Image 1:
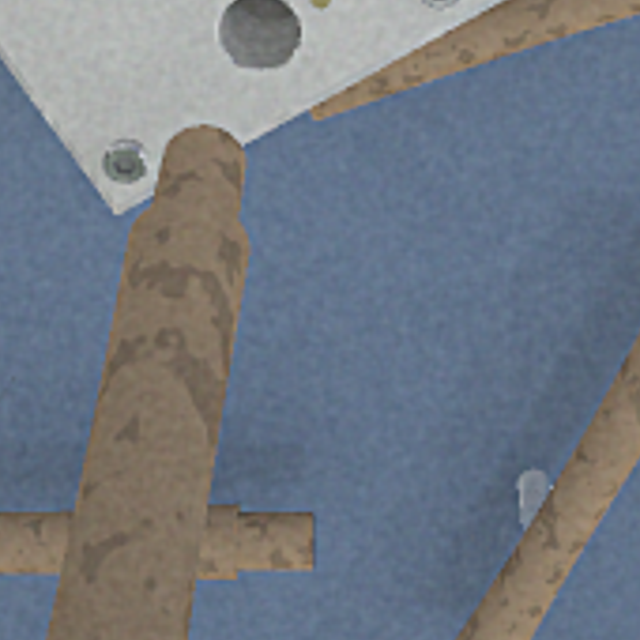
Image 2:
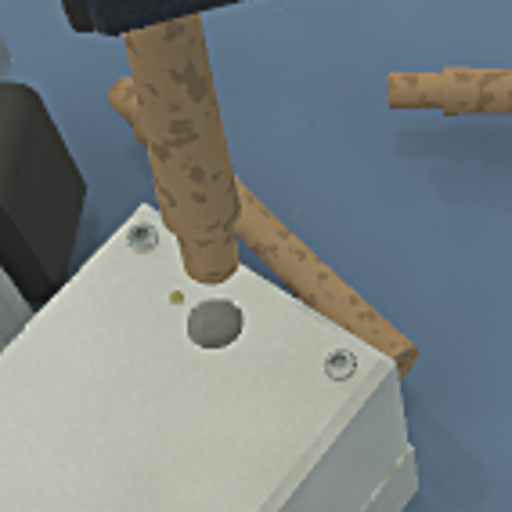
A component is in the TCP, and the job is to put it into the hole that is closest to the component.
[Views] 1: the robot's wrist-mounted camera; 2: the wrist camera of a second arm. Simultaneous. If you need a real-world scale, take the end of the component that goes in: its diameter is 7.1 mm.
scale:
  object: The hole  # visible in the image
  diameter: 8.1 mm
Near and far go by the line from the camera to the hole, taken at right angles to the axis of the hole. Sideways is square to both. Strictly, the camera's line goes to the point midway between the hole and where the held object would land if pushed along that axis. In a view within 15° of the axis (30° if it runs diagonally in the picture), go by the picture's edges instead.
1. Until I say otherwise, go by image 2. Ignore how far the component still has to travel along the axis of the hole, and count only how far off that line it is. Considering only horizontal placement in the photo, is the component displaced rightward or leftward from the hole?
It's displaced rightward.
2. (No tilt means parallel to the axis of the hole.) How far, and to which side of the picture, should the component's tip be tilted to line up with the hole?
6° to the right
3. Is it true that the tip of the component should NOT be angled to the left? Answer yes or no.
yes
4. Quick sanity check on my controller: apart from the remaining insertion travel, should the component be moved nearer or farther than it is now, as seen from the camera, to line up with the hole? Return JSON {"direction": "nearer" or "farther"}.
{"direction": "farther"}
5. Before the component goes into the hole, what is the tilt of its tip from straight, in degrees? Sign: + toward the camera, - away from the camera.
+2°
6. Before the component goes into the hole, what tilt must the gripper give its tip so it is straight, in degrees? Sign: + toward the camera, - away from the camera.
-2°
